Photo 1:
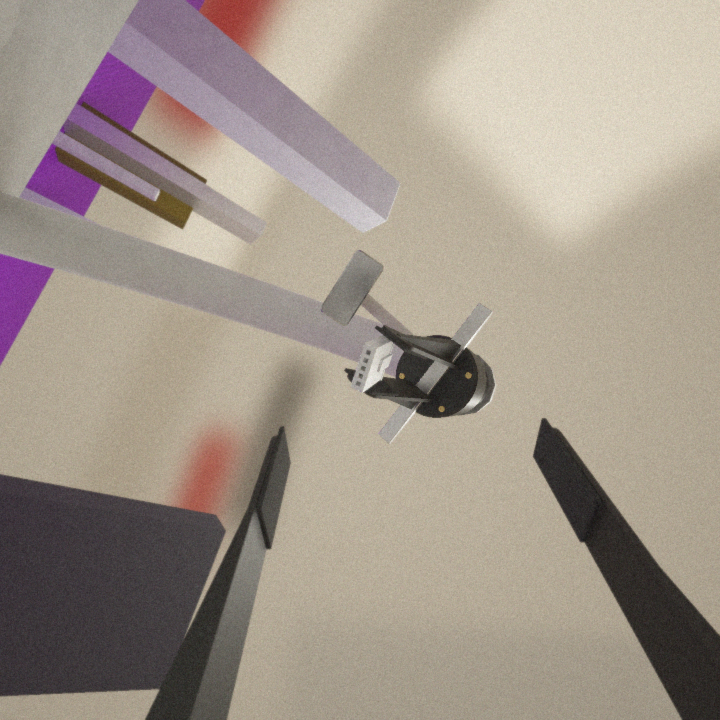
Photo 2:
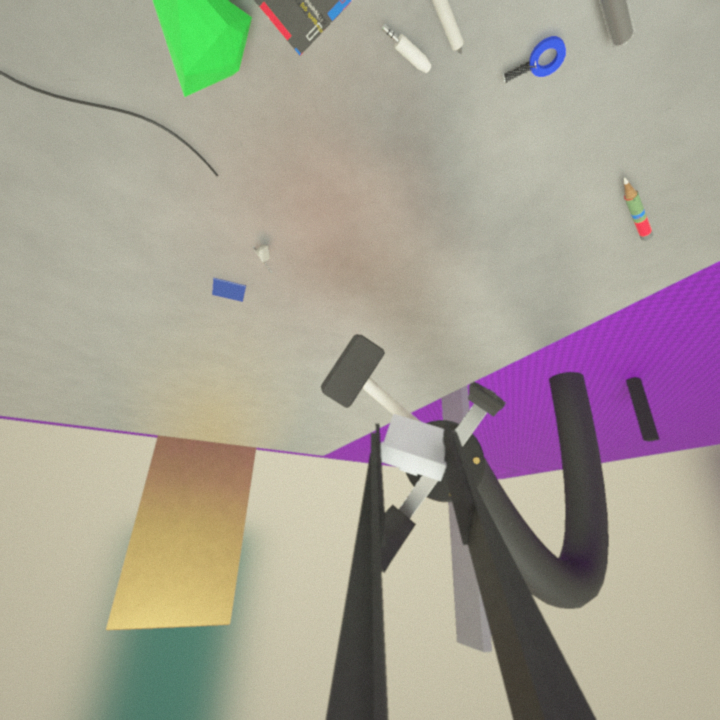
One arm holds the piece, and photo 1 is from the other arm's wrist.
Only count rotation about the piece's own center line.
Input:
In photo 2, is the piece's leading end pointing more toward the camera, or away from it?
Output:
Away
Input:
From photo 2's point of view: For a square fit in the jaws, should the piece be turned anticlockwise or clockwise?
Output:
Anticlockwise
